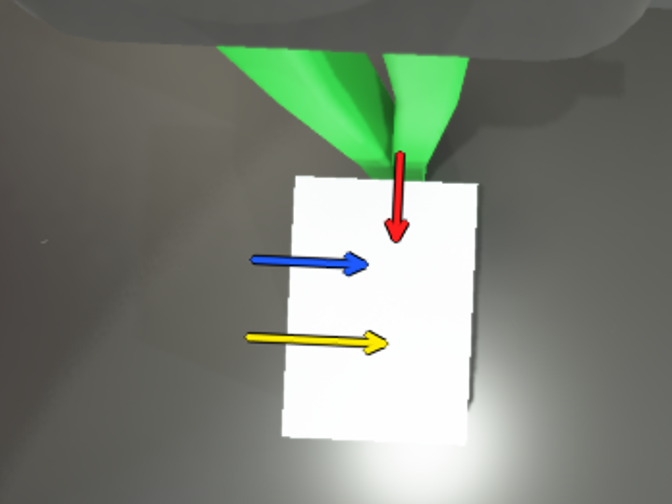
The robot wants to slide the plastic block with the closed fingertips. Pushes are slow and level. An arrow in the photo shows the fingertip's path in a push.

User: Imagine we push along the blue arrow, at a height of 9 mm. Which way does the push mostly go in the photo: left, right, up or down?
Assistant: right

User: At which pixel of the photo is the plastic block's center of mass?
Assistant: (389, 313)

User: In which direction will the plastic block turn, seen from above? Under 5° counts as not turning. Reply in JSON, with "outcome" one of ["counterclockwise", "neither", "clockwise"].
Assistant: {"outcome": "clockwise"}
